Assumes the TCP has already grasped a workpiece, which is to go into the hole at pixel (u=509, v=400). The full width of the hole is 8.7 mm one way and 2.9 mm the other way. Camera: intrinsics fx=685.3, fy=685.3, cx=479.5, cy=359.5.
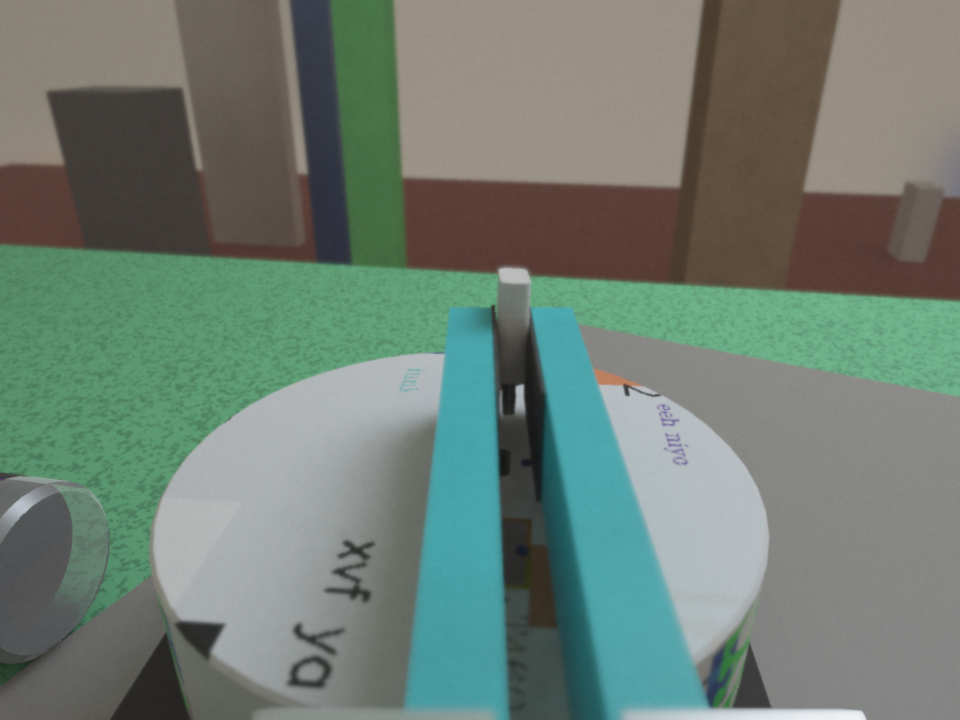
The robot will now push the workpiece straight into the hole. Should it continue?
No. Swing the workpiece's top 7° closer to the camera, pivoting on its leading end. Turn it 5° clockwise, as seen from its top. Move the workpiece 8.3 mm farther from the camera. Then slide it straight in.

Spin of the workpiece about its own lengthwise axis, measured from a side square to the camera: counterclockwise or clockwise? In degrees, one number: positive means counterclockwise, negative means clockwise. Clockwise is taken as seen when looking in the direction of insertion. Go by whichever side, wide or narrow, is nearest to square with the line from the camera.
3
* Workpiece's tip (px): (507, 407)
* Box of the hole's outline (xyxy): [501, 390, 516, 410]
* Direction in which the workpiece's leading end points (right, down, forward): [-0.03, 0.95, 0.32]
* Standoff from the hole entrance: 2.9 mm
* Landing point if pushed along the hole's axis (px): (507, 420)
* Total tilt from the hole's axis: 7°
